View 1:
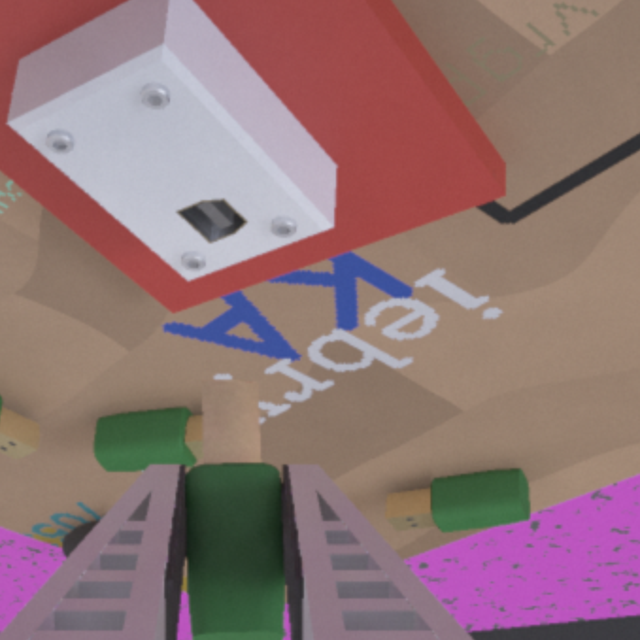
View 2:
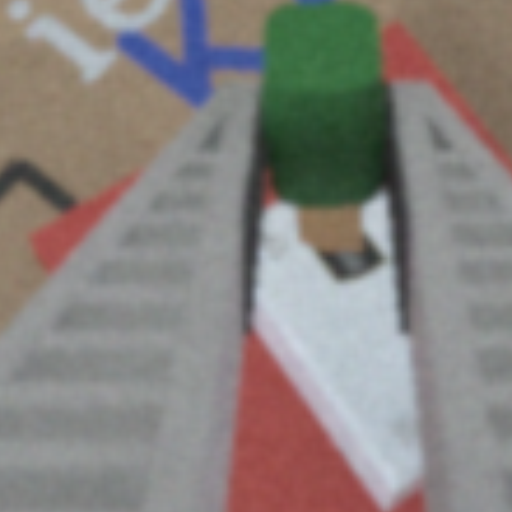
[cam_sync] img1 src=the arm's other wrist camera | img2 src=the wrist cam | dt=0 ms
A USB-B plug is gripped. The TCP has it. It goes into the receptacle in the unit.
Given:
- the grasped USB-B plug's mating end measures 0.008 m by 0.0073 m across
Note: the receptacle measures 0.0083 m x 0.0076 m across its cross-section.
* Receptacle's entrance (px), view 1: (214, 219)
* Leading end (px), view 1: (230, 390)
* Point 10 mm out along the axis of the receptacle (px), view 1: (209, 272)
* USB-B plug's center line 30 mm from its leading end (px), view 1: (236, 612)
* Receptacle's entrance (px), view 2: (347, 251)
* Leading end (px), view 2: (330, 221)
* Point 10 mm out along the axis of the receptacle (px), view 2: (353, 224)
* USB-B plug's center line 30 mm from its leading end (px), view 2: (322, 66)
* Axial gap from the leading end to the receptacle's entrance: 36.6 mm
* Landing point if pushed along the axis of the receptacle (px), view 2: (310, 323)
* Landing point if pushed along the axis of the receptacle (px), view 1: (248, 173)
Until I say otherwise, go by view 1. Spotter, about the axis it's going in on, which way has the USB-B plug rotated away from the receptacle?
Clockwise
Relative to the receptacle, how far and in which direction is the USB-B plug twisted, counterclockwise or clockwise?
It's twisted 35° clockwise.
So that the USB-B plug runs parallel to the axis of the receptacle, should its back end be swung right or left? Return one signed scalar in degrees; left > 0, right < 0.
6
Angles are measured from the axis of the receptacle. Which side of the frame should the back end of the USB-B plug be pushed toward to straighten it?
Left
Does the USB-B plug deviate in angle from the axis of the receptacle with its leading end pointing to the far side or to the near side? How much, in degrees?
Near side, 8 deg
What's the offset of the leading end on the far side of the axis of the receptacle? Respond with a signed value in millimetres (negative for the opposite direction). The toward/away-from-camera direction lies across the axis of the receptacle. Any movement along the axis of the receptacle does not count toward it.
-11.0
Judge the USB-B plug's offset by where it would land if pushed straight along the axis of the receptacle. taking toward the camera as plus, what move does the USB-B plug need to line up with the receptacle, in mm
-11.0 mm
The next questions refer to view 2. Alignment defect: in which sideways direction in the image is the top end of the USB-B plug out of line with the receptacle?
Left
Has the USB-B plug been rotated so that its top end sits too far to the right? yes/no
no
